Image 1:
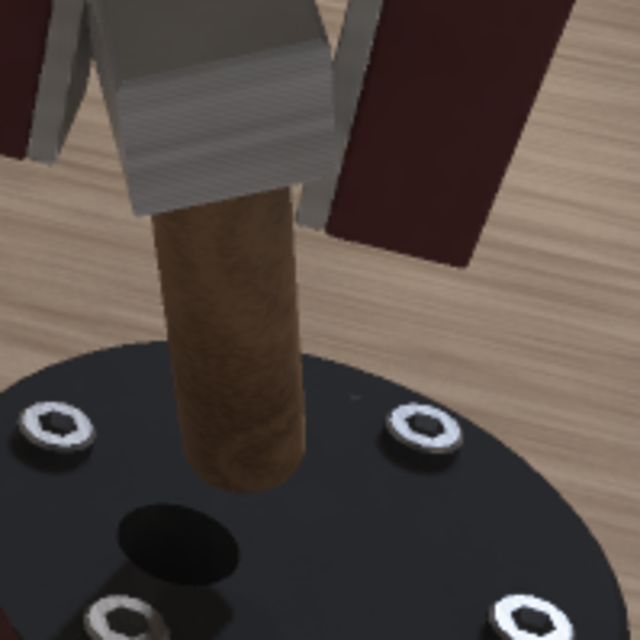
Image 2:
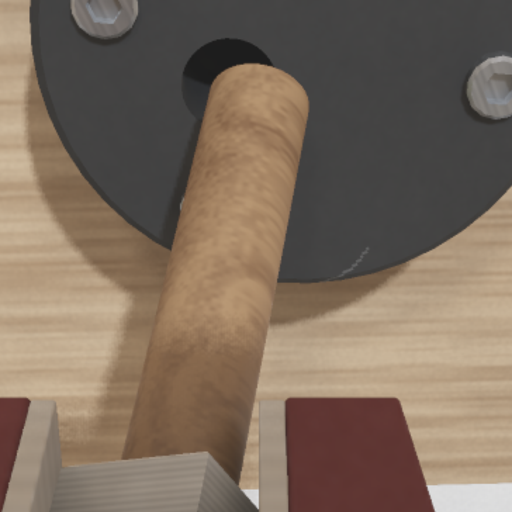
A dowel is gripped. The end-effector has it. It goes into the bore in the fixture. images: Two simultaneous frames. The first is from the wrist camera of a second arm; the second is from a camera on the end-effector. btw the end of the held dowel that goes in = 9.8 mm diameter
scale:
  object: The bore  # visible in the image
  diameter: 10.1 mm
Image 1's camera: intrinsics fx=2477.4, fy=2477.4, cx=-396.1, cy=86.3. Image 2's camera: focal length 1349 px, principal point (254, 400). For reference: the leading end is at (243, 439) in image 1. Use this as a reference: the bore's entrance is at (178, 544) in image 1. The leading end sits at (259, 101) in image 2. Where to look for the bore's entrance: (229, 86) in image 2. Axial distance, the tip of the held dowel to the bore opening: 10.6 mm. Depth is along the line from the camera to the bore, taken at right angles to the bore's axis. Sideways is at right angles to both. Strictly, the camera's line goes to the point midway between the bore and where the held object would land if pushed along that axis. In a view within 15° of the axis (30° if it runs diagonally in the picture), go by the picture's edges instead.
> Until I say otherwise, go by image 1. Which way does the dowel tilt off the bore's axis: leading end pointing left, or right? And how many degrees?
right, 9°

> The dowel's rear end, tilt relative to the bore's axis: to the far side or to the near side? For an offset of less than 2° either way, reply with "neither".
near side

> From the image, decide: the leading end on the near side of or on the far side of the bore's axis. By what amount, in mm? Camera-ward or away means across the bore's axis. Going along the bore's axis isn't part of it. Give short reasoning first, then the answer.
Image 1: leading end at (243, 439), bore at (178, 544)
Image 2: leading end at (259, 101), bore at (229, 86)
Let g be the gap along the axis, d the offset away from image 1's camera, and s the offset to the right in image 1
s ≈ 3.1 mm
In image 1 it looks 9.5 mm out along the axis: 0.77 g + 0.63 d - 0.01 s = 9.5
In image 2 it looks 1.3 mm out along the axis: 0.33 g - 0.94 d - 0.06 s = 1.3
Solving: g = 10.6 mm, d = 2.1 mm
Answer: far side, 2.1 mm
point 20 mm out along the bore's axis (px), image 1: (223, 351)
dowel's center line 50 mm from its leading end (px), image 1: (206, 68)
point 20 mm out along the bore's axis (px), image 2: (226, 159)
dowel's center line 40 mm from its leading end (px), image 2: (183, 455)
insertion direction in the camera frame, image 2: [0.00, -0.53, 0.84]
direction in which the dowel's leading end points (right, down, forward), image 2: [0.16, -0.84, 0.52]
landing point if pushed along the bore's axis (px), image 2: (258, 66)
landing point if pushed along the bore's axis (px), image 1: (219, 538)
